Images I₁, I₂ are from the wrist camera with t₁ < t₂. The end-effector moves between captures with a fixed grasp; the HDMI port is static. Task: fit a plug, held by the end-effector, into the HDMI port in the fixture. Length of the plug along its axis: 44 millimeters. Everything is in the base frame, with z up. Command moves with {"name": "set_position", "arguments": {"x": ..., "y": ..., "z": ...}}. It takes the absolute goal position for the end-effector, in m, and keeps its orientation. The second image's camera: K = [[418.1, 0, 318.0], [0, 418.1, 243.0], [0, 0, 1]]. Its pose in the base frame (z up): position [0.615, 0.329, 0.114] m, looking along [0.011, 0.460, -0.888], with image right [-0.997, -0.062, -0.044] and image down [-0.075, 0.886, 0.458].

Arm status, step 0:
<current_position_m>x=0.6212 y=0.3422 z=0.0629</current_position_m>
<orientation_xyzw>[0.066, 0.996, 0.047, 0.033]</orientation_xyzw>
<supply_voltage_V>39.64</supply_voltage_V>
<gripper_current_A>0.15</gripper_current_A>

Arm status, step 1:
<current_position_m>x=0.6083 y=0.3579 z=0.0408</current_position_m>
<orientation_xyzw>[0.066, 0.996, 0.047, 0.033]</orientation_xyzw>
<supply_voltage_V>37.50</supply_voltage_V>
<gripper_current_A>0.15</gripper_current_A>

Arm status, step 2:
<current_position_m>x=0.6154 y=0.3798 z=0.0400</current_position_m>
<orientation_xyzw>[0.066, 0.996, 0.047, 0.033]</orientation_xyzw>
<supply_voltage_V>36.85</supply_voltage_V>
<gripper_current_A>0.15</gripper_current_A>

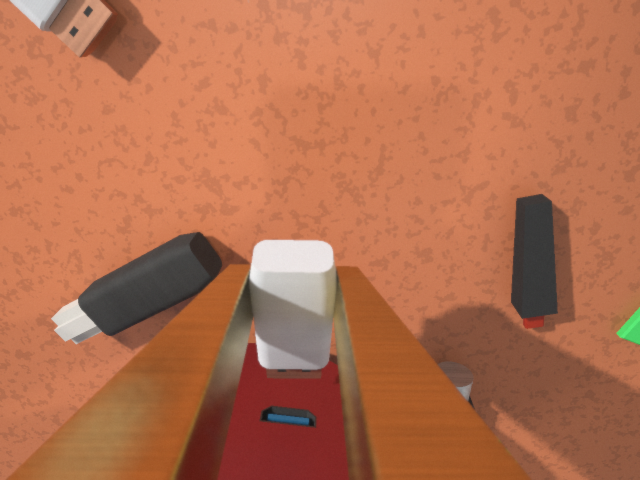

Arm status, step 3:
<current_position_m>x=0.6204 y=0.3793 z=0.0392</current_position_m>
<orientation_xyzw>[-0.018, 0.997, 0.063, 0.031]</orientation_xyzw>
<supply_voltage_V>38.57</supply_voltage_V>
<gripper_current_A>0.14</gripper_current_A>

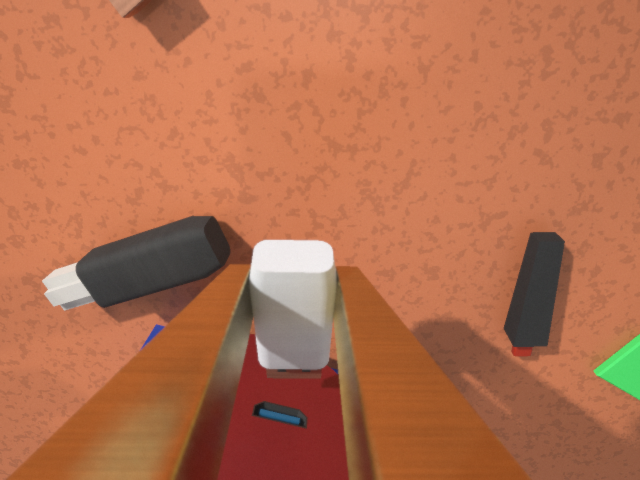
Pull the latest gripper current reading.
0.14 A
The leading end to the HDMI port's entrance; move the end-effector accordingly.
{"name": "set_position", "arguments": {"x": 0.6234, "y": 0.3926, "z": 0.0419}}
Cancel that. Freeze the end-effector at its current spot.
{"name": "set_position", "arguments": {"x": 0.6204, "y": 0.3793, "z": 0.0392}}
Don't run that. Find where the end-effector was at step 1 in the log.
x=0.6083 y=0.3579 z=0.0408
